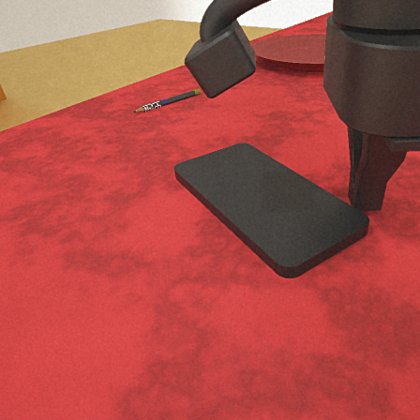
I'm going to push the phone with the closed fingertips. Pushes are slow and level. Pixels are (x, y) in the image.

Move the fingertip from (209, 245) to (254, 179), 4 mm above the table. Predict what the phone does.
It slides, and turns clockwise by about 20° (seen from above).

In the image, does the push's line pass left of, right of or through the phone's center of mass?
Left of it

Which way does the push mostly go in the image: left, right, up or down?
up
